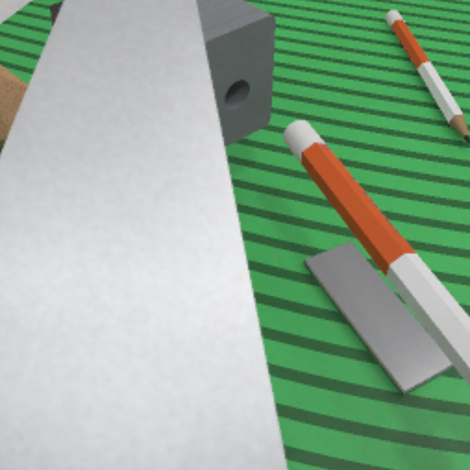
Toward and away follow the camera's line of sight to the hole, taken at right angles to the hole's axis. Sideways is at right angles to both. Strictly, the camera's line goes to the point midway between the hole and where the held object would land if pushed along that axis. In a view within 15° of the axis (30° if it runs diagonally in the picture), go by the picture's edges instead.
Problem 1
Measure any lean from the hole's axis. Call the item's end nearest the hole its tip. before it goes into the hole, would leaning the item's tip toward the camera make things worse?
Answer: no
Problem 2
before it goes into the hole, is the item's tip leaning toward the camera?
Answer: no
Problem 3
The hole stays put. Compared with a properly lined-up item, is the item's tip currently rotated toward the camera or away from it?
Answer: The tip is rotated 13° away from the camera.
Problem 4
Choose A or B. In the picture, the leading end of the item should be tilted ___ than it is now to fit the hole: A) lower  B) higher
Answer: A
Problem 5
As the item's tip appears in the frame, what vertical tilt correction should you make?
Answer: Tip tilted down
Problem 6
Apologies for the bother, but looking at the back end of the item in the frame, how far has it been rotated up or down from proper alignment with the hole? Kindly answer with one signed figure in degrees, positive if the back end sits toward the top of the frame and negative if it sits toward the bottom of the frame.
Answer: -13°
